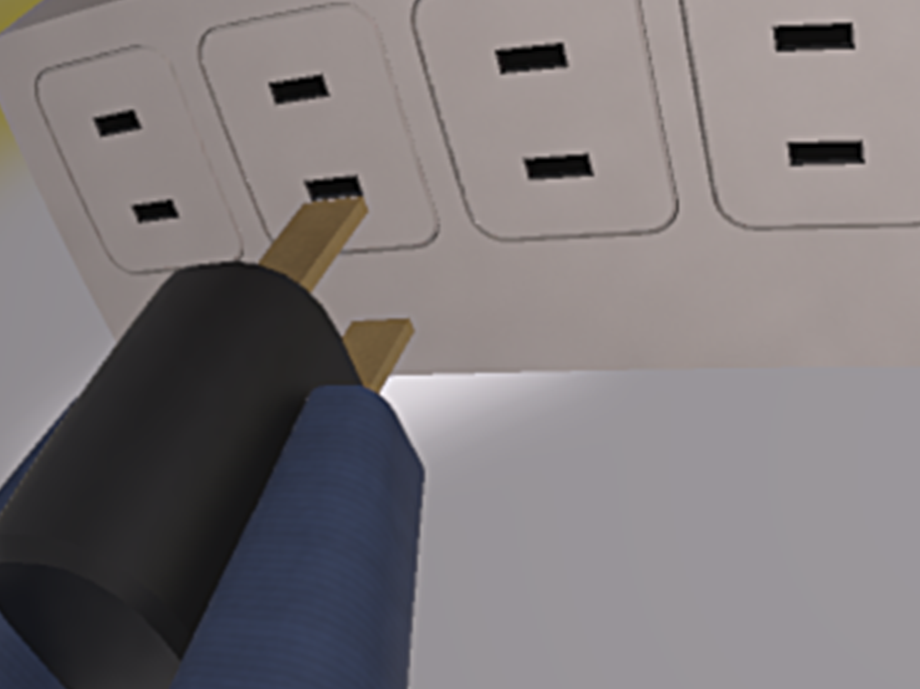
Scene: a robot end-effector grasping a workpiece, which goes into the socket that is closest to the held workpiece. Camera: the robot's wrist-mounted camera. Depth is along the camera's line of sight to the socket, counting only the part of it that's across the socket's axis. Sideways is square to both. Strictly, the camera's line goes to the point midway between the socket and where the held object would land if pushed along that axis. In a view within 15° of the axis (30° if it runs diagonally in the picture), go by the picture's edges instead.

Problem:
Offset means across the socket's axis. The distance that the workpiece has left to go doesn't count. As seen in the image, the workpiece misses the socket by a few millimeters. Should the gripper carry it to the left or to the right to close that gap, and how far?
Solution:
To the right, 6 mm
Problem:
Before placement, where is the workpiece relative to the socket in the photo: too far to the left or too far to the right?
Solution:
It's too far to the left.
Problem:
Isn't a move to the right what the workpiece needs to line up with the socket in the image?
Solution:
Yes
